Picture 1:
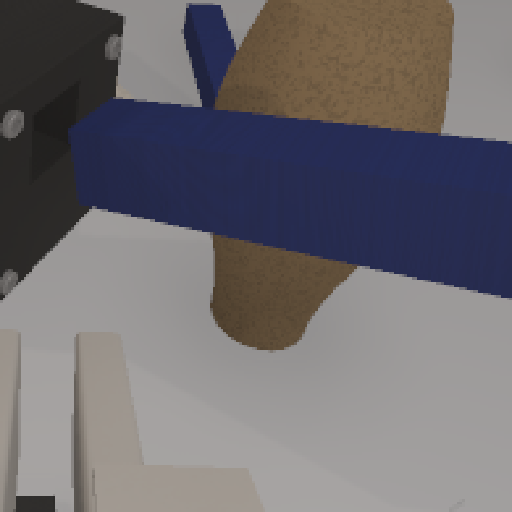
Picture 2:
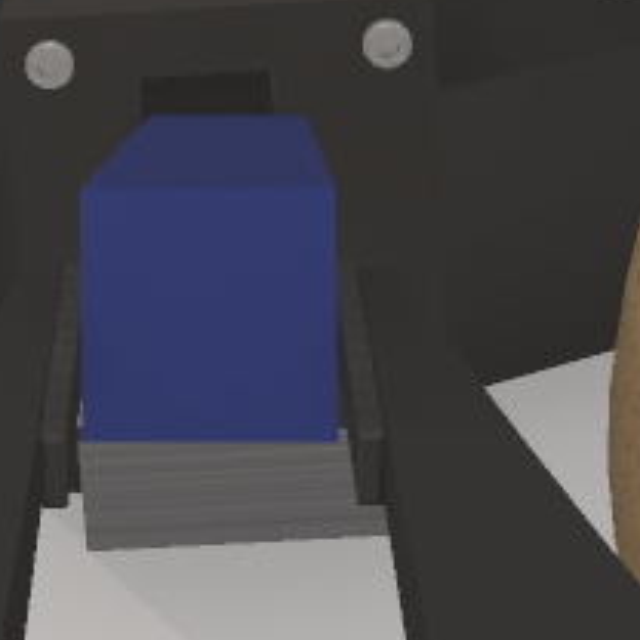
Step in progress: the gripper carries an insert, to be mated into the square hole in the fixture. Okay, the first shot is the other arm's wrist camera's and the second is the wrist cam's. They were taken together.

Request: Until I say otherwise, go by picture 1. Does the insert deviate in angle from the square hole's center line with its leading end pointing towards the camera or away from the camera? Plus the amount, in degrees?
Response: away, 10°

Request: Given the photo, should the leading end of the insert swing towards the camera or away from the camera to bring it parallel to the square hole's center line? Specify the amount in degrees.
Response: towards, 10°

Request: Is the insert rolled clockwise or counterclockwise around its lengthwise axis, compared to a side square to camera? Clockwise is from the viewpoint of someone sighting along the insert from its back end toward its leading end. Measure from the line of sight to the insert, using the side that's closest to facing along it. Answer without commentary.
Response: counterclockwise

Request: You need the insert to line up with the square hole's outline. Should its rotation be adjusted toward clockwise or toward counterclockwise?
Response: It should be adjusted toward counterclockwise.

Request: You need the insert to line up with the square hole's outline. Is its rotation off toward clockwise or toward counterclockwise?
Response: It's off toward clockwise.

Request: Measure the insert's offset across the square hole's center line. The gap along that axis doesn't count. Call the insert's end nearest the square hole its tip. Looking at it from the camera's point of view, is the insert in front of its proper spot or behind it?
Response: behind

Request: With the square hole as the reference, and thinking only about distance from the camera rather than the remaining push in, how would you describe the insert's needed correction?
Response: Closer to the camera

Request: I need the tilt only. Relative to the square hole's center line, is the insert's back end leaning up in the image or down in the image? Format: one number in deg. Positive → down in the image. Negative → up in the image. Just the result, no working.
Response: -11

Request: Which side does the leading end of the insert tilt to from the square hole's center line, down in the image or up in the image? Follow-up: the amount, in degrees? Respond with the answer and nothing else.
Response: down, 11°
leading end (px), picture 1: (95, 150)
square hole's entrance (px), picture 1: (54, 132)
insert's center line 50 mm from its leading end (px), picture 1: (342, 190)
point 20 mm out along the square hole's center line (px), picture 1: (137, 166)
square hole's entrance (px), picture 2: (203, 148)
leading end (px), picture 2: (228, 191)
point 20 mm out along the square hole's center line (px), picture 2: (203, 207)
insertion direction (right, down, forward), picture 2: [0.02, -0.26, 0.96]
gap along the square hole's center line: 8.9 mm
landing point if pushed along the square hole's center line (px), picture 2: (227, 165)
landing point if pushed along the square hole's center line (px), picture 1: (60, 135)
